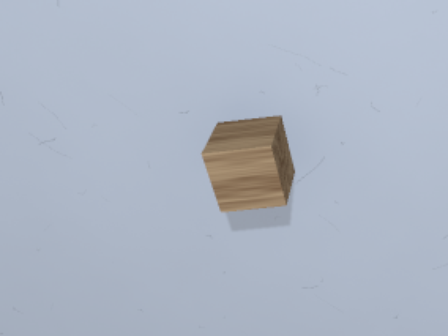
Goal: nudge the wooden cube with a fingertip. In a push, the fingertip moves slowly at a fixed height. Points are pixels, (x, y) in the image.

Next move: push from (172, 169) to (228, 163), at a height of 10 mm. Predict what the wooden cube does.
It slides along with almost no turn.
